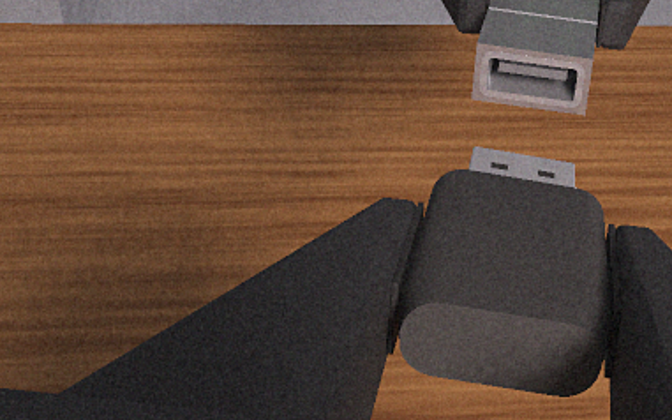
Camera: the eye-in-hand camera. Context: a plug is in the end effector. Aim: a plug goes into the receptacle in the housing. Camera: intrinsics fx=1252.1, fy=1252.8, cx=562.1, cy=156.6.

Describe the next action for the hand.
Tilt the plug's rear end 10° farther from the camera, pivoting on its tip. Turn it 3° counterclockwise, as seen from its rear end. Shift the plug 1 mm left and 3 mm farther from the camera. Then push it straight in.

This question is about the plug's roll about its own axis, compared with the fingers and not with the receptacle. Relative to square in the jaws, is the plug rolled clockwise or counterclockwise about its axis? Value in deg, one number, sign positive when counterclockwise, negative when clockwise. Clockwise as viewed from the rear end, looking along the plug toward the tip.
-3
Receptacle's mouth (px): (531, 79)
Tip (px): (521, 172)
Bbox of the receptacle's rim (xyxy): [485, 57, 578, 101]
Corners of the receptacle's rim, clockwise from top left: (489, 57), (578, 69), (573, 101), (485, 89)
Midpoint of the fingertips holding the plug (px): (513, 243)
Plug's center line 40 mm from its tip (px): (503, 326)
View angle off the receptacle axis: 25°
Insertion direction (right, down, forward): [0.06, -0.47, 0.88]
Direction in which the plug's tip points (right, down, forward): [0.01, -0.32, 0.95]
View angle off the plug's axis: 20°
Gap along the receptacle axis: 31 mm
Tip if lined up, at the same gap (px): (509, 189)
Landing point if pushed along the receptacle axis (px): (542, 64)
